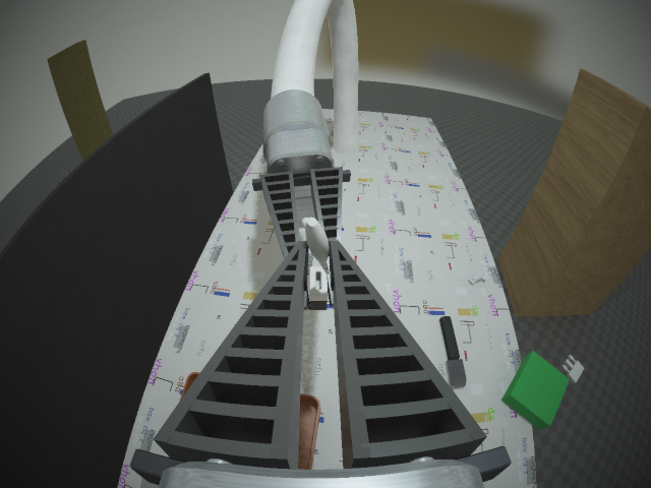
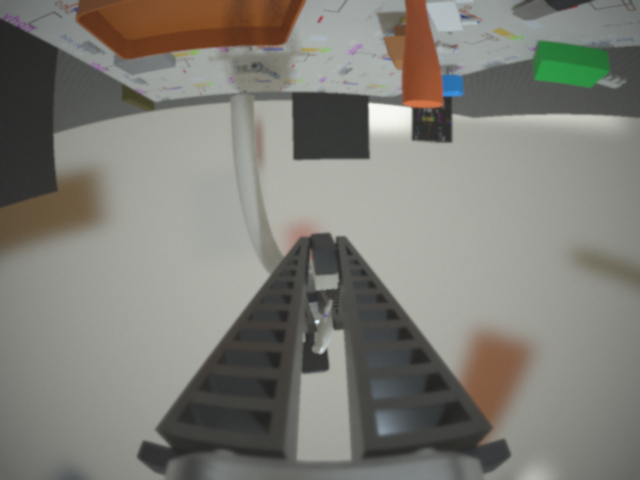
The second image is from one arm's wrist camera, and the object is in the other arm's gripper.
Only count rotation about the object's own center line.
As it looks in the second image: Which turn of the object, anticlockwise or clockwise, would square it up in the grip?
anticlockwise
